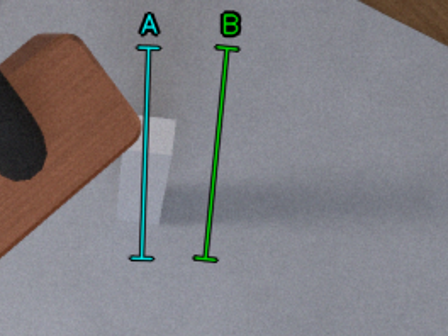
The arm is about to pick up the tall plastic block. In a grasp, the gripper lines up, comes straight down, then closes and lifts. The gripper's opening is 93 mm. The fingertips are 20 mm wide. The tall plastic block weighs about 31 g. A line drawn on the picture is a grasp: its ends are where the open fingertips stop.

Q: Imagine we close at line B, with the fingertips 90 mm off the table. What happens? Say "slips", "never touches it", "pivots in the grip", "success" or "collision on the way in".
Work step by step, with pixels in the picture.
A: Open fingertips: (205, 258) and (227, 48)
Way in: clear.
Between the pads: nothing. They close 9 mm to the side of it.
Answer: never touches it
